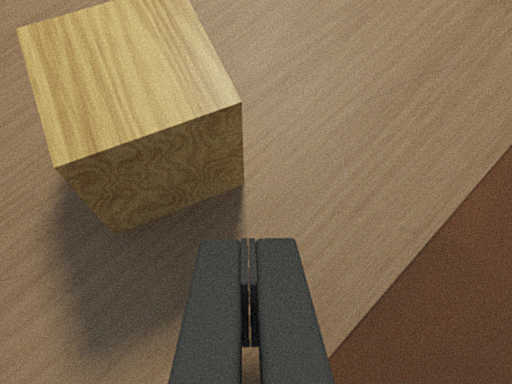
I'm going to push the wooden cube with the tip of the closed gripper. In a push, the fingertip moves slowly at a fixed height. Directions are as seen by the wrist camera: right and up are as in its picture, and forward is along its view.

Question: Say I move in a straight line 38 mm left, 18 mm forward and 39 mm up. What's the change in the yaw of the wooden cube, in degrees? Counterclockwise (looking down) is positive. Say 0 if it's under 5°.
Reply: -25

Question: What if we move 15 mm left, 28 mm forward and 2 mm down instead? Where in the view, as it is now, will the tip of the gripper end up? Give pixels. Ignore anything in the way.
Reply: (208, 258)

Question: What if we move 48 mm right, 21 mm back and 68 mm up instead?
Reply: (441, 1)

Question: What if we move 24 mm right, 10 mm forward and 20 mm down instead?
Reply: (325, 322)
